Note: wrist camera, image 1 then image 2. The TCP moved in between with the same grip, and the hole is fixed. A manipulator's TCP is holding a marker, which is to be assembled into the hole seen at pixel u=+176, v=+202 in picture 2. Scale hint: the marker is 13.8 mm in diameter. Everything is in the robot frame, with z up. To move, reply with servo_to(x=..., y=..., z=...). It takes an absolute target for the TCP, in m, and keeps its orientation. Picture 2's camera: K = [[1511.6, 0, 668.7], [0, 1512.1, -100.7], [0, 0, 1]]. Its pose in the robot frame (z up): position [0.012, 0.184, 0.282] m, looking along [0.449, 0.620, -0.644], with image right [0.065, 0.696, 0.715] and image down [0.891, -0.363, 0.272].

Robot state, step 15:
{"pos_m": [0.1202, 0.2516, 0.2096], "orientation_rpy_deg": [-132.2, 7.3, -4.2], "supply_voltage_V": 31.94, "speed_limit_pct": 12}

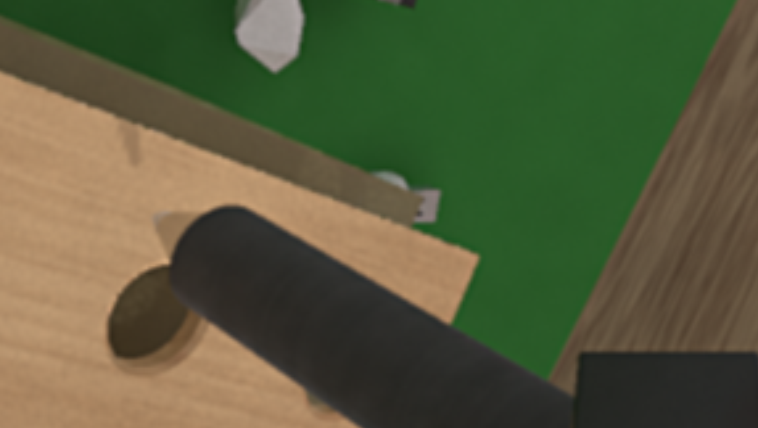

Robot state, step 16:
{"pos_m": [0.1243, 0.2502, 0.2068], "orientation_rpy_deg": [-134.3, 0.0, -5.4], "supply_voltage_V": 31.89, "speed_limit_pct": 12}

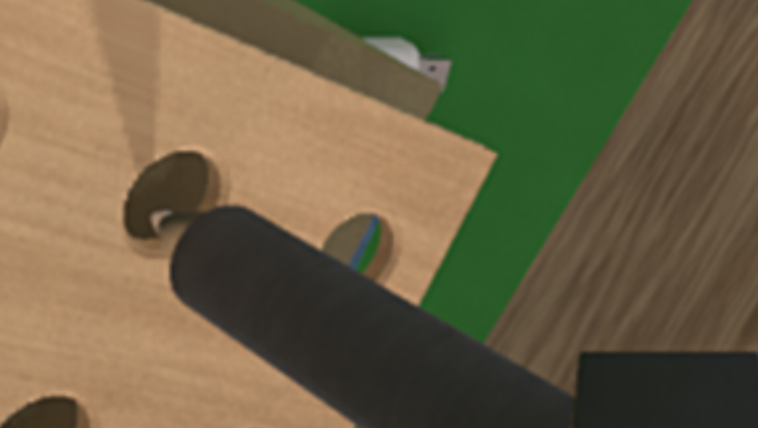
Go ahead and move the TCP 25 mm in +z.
servo_to(x=0.1243, y=0.2502, z=0.2318)
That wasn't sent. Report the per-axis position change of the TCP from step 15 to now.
[0.0041, -0.0014, -0.0028]
